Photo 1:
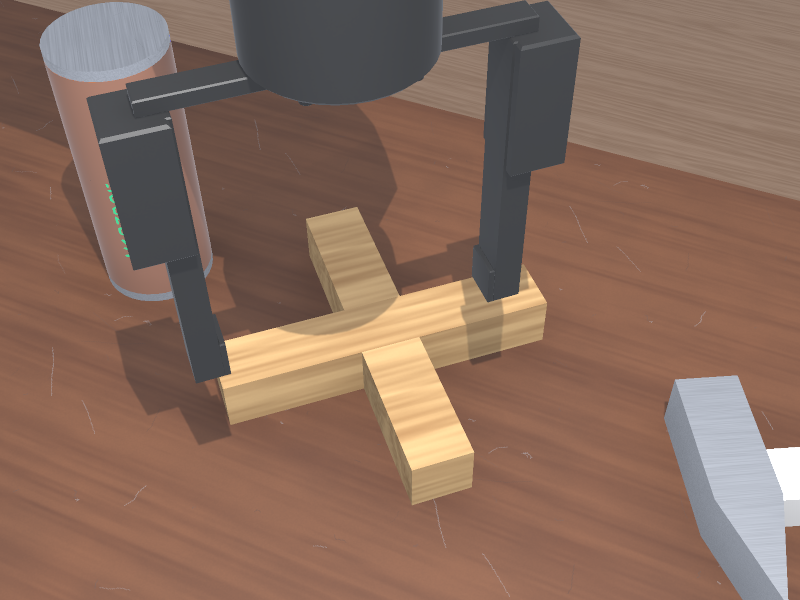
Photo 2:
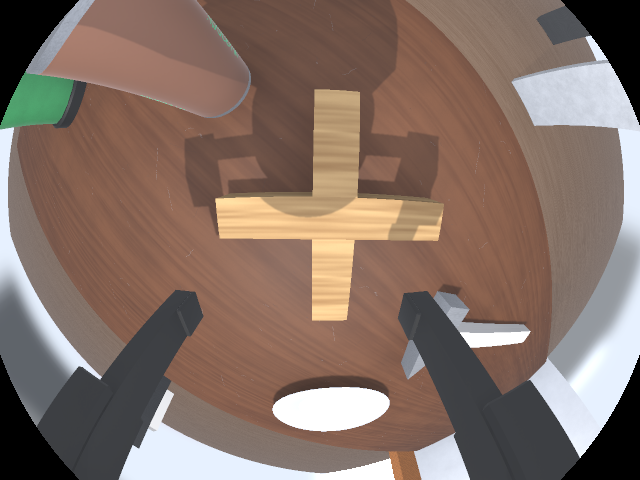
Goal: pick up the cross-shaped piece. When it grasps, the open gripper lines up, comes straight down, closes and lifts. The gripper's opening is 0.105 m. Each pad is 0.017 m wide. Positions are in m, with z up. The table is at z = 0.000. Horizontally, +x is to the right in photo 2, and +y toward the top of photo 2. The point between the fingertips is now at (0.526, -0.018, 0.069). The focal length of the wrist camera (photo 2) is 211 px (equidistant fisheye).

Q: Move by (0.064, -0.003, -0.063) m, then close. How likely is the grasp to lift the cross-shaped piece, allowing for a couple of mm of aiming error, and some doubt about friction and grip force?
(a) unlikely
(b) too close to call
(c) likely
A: a

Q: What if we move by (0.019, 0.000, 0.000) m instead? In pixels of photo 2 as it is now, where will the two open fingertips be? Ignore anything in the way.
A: (231, 307) and (431, 302)

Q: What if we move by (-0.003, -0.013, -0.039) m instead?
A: (224, 287) and (373, 287)
